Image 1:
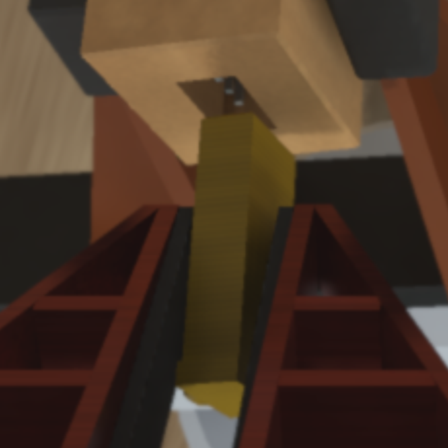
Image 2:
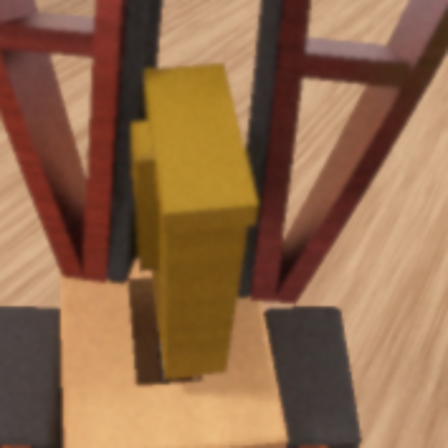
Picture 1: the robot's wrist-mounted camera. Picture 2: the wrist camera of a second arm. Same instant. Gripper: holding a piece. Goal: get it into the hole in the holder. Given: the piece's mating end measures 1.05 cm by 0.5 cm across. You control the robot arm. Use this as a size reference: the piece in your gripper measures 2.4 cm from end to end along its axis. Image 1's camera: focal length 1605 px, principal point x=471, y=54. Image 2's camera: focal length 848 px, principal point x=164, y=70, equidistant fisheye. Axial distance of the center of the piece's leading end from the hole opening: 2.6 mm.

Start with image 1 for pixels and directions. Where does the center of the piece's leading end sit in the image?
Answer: x=249, y=135
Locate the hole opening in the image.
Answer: x=227, y=106
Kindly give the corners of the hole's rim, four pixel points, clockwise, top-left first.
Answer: x=175, y=82, x=235, y=75, x=277, y=128, x=220, y=134
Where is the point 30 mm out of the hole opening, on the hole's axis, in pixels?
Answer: x=201, y=432
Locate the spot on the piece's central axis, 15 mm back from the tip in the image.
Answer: x=239, y=294
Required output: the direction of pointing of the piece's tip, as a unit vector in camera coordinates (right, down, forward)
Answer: [0.00, -0.90, 0.43]
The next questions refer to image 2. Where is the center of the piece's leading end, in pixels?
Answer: x=187, y=322
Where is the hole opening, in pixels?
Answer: x=163, y=328
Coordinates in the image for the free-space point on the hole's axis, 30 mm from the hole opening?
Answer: x=166, y=73
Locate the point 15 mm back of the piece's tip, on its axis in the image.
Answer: x=192, y=219
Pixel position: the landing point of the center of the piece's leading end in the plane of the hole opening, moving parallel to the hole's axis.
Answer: x=186, y=337
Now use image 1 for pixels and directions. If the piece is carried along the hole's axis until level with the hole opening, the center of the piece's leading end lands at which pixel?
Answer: x=251, y=109
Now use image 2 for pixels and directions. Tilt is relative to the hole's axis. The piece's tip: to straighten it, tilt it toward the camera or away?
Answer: Toward, by 2°.
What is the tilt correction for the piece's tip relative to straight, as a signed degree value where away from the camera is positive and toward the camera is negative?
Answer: -2°
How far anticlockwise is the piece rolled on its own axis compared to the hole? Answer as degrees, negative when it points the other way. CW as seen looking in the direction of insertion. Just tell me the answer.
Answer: 1
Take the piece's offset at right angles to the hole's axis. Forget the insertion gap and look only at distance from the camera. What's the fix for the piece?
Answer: Move it away from the camera.
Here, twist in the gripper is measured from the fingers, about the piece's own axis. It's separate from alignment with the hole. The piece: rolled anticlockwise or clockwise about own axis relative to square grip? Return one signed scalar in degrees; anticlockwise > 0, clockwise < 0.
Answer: 15
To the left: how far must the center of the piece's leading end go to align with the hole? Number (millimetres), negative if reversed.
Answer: 2
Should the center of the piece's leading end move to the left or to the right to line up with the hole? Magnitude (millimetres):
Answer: 2 mm left
